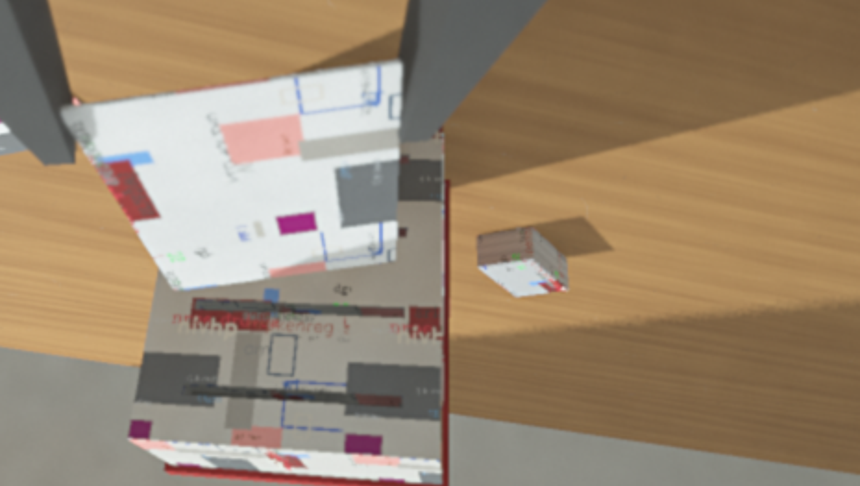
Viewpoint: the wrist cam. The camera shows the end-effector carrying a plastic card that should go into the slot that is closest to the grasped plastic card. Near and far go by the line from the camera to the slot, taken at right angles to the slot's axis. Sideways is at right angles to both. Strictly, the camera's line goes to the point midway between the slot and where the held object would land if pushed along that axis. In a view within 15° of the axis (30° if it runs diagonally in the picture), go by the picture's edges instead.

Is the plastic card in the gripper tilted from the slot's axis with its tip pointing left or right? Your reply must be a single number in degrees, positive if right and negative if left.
-3.2
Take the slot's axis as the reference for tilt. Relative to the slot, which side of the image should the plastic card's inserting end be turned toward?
Right
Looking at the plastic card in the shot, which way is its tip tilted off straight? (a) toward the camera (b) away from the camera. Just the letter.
b
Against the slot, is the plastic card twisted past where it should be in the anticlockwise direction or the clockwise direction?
anticlockwise
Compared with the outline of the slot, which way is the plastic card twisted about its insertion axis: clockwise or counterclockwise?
It's twisted counterclockwise.
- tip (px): (284, 274)
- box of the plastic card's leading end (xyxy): [180, 258, 389, 290]
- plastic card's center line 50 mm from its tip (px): (258, 185)
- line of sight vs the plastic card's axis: 20.7°
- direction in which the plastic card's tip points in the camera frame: [0.08, 0.50, 0.86]
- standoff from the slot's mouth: 22 mm
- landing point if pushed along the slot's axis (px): (298, 302)
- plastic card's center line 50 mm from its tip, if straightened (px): (241, 183)
